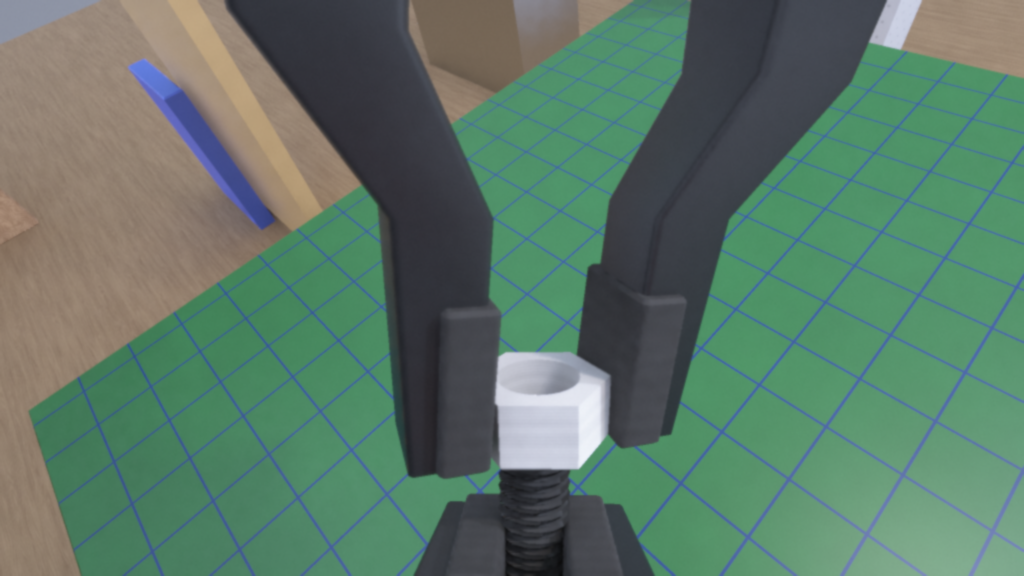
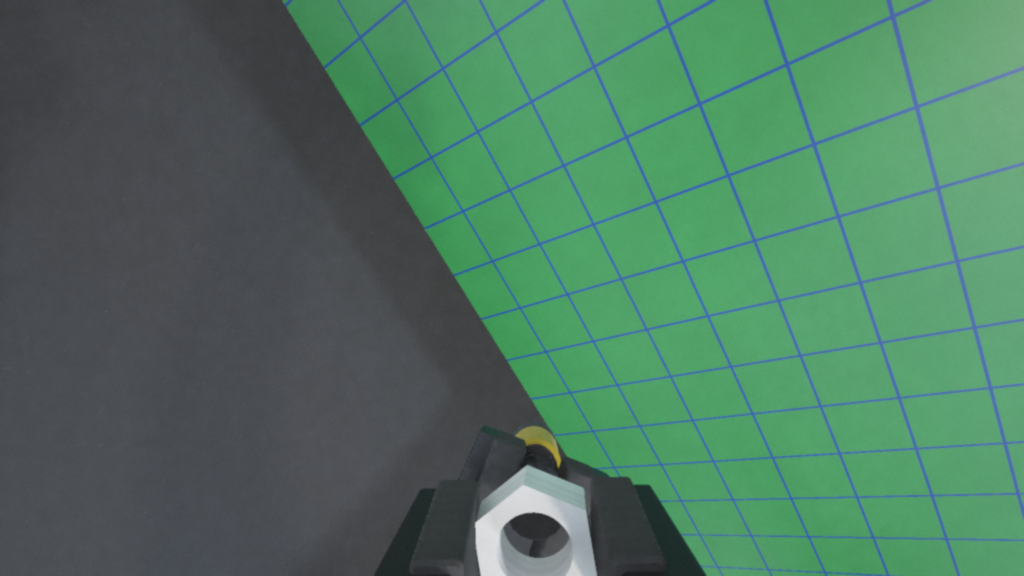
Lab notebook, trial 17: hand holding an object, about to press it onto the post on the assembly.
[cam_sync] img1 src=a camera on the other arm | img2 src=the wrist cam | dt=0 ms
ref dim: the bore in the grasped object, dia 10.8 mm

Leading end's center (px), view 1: x=538, y=434
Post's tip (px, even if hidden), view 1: x=534, y=446
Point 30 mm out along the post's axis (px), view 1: x=533, y=224
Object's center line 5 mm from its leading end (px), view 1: x=538, y=400
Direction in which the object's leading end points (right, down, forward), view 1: [0.03, 0.96, 0.26]
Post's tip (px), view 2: x=536, y=509
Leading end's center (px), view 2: x=537, y=523
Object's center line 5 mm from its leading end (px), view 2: x=535, y=538
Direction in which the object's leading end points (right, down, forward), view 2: [0.10, 0.00, 1.00]
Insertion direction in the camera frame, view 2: [0.04, 0.13, 0.99]
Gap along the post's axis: 2 mm
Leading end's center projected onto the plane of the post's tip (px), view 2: x=537, y=519
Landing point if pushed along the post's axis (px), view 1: x=538, y=450
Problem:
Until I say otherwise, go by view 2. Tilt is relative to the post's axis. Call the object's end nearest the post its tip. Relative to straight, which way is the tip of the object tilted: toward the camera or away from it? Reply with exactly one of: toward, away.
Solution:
toward
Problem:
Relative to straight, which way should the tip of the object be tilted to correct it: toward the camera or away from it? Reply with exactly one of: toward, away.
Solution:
away
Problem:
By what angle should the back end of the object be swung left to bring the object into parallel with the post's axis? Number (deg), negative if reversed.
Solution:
-4
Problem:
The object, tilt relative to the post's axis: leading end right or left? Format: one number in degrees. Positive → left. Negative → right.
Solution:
-4
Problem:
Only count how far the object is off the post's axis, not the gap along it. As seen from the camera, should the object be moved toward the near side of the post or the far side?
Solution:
near
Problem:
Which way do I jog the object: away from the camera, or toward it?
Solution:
toward
